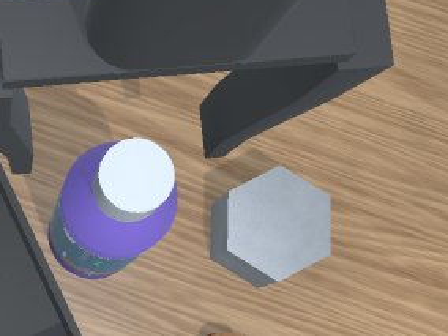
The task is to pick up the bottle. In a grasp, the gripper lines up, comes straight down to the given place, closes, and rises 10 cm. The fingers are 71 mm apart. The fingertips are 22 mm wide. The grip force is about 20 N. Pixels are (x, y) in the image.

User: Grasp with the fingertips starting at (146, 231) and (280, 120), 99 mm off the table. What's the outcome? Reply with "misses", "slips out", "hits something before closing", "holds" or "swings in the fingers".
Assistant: hits something before closing
